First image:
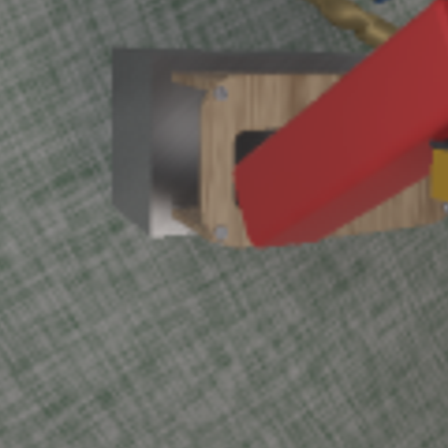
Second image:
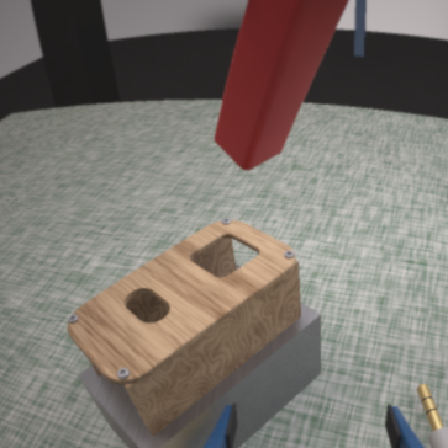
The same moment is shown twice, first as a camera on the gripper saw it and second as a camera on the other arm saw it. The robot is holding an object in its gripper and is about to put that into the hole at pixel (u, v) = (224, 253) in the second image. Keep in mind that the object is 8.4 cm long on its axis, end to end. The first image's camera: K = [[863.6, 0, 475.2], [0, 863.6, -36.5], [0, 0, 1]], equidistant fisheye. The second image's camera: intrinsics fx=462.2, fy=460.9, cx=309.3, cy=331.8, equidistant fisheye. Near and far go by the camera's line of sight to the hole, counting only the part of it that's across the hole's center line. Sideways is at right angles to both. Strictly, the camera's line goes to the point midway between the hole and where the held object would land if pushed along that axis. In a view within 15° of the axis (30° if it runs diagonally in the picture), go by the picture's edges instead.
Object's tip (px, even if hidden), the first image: [275, 204]
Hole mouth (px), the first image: [271, 169]
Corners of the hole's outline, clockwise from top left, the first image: [234, 131], [306, 128], [306, 205], [234, 211]
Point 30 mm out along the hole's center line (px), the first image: [320, 187]
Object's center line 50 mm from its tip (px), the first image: [390, 124]
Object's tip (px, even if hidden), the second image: [247, 145]
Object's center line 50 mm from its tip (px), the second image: [279, 50]
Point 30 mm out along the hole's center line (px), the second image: [214, 194]
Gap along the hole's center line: 43.2 mm
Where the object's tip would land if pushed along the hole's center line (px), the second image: [256, 232]
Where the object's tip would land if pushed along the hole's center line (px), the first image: [209, 175]
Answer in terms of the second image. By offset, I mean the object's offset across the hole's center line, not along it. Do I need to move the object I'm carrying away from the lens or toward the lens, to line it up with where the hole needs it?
I need to move it toward the lens.
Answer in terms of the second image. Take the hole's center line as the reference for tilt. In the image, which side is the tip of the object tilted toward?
Left
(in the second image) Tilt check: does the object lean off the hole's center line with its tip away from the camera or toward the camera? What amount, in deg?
Away, 27°
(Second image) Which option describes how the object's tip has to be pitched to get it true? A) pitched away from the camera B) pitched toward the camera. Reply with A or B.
B
